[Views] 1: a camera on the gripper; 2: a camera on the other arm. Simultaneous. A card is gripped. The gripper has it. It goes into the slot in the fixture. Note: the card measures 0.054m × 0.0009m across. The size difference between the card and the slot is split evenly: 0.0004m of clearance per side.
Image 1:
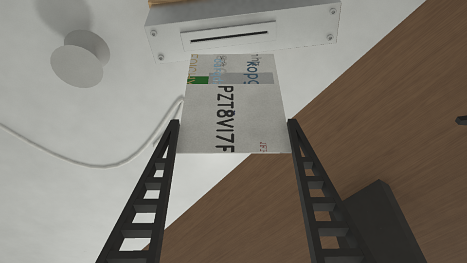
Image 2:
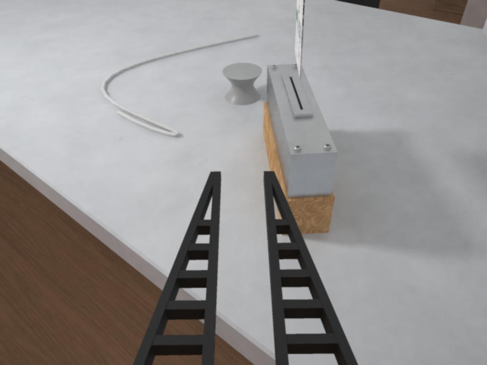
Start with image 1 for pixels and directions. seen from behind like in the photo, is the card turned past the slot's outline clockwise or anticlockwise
clockwise
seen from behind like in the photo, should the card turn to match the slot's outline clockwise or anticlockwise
anticlockwise
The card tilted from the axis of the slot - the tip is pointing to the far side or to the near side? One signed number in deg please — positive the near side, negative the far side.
1
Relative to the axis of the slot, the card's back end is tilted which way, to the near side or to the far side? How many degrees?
1° to the far side
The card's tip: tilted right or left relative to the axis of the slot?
right
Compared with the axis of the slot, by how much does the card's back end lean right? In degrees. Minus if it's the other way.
-2
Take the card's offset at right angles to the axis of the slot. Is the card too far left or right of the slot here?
right
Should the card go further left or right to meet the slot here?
left
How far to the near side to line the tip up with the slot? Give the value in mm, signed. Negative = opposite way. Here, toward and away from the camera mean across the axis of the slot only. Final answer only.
0.6
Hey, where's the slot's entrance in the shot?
x=228, y=37
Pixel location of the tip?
x=232, y=54
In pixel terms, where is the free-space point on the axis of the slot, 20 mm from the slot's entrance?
x=230, y=51
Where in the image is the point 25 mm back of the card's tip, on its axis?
x=232, y=76
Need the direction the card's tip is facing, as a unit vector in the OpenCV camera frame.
[-0.01, -0.70, 0.71]
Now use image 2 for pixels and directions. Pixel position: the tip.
x=297, y=64
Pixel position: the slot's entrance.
x=296, y=91
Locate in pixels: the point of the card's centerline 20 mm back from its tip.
x=298, y=36
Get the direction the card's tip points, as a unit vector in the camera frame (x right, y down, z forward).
[0.04, 0.78, 0.62]
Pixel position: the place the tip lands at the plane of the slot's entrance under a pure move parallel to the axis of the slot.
x=295, y=92
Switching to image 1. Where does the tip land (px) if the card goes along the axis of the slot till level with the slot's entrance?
x=231, y=37
